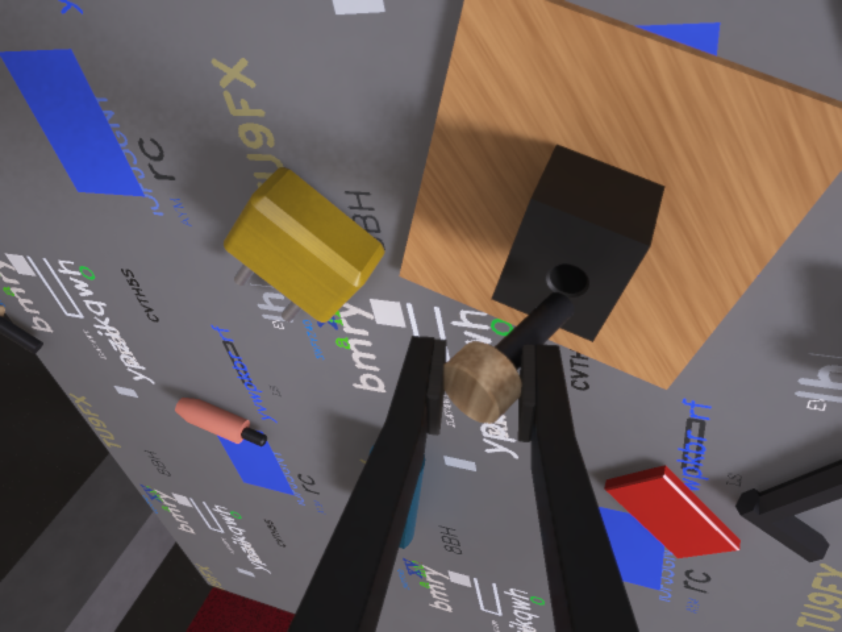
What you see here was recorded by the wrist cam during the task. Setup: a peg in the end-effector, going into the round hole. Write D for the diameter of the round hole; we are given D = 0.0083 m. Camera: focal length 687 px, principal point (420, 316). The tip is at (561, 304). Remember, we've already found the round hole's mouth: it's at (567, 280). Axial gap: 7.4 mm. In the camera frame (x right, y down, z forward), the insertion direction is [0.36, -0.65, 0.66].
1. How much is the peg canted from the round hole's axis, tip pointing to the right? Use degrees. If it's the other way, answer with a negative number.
21

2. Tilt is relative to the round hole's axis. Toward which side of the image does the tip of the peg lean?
Right

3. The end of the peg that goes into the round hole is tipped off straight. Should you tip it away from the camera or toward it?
away

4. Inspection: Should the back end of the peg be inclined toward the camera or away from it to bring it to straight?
The back end should be inclined 6° toward the camera.

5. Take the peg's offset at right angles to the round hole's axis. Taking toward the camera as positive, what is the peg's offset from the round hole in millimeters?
-1 mm

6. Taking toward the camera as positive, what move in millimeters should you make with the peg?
1 mm
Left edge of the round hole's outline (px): (549, 274)
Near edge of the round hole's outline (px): (572, 267)
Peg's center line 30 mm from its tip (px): (472, 390)
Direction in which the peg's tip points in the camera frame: [0.67, -0.56, 0.48]
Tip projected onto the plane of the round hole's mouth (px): (568, 283)
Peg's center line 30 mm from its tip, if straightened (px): (524, 408)
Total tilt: 21°
